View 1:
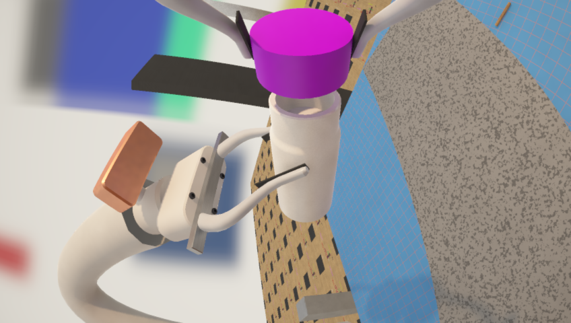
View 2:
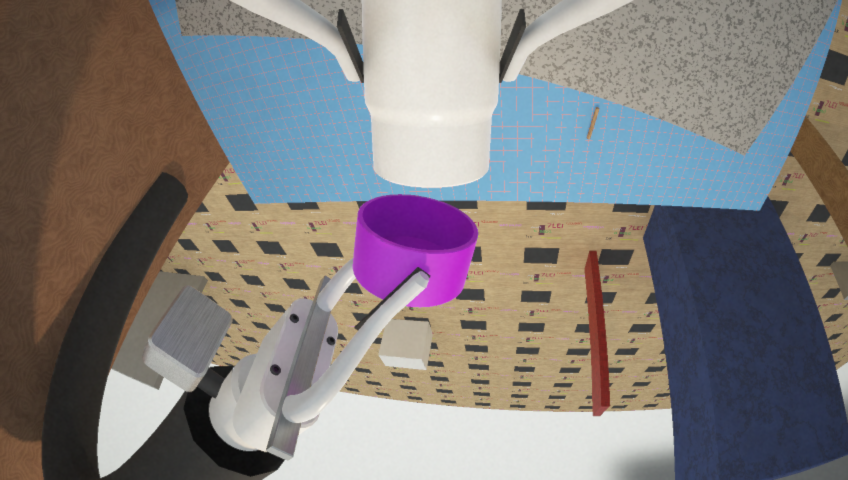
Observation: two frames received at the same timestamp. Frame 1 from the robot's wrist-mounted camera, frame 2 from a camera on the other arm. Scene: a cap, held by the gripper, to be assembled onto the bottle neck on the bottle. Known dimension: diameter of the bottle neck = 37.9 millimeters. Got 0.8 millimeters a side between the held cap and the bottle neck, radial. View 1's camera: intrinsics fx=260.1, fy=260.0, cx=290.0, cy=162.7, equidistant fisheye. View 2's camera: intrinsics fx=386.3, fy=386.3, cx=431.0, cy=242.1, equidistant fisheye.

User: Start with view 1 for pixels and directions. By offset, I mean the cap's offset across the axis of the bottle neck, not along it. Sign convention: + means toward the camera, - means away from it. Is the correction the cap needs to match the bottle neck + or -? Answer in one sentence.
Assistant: The correction is -.
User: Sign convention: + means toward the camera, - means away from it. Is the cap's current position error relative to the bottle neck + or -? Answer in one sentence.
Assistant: The error is +.
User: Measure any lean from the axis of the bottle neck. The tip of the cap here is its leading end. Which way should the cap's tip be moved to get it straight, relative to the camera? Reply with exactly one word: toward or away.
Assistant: toward
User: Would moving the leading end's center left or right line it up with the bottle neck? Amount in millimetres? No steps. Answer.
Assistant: Right, 1.0 mm
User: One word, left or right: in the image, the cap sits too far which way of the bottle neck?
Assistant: left
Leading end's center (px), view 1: [302, 68]
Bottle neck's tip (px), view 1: [304, 96]
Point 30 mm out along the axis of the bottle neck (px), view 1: [304, 43]
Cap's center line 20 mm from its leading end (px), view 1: [301, 31]
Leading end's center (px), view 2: [418, 219]
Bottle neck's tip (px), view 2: [431, 167]
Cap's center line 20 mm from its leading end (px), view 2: [409, 266]
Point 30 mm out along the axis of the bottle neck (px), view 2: [430, 244]
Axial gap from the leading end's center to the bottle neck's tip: 19.1 mm
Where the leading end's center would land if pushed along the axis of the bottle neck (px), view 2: [418, 168]
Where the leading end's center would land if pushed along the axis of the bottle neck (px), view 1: [302, 101]
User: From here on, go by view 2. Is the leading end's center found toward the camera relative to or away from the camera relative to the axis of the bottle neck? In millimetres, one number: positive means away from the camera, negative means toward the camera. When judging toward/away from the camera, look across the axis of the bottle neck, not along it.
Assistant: -1.0
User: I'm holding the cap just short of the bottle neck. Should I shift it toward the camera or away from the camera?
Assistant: I should shift it away from the camera.
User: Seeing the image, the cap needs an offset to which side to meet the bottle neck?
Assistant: The right
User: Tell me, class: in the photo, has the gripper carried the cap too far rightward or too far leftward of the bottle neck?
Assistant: It has carried it too far leftward.
